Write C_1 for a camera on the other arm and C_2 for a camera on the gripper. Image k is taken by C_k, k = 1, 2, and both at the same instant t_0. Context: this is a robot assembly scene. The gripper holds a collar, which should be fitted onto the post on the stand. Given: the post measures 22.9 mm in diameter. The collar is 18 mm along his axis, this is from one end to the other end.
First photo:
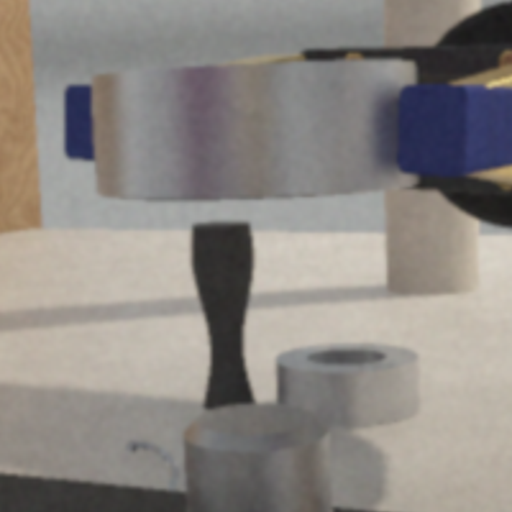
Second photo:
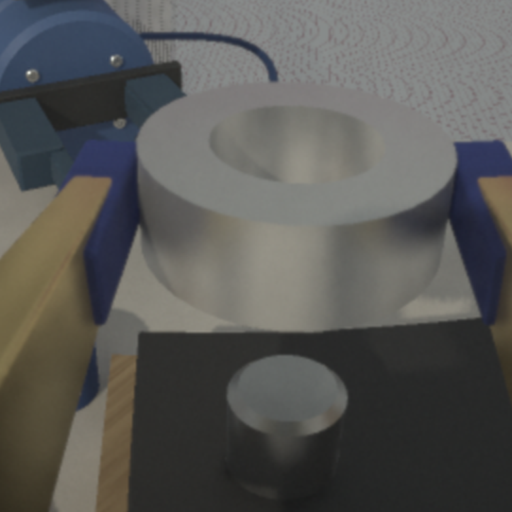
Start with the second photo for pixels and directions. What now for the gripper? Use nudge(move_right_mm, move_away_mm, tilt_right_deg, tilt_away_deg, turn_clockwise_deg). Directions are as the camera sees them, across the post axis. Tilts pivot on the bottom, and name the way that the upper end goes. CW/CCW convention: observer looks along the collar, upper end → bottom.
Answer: nudge(1.3, 1.1, 1, 0, 0)
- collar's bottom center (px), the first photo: (255, 188)
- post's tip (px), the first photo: (254, 418)
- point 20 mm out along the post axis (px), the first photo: (249, 292)
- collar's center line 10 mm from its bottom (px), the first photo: (253, 123)
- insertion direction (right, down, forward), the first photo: [0.05, 1.00, 0.07]
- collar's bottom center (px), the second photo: (291, 237)
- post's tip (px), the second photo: (287, 386)
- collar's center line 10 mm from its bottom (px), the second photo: (294, 185)
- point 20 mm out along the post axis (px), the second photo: (294, 308)
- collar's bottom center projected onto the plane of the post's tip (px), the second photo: (280, 390)
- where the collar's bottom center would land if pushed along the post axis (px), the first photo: (265, 417)
